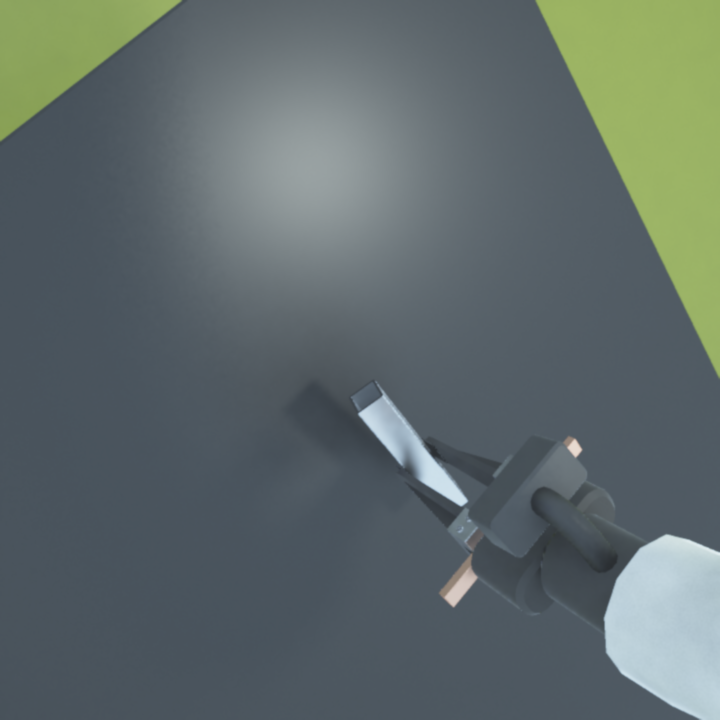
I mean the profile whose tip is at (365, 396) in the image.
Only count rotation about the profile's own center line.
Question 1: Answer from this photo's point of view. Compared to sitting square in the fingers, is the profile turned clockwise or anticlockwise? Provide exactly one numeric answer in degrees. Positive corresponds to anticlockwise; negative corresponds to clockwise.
-19.2

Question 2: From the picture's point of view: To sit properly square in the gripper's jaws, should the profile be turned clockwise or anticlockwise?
anticlockwise

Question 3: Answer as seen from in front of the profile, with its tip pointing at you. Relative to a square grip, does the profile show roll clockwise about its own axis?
yes
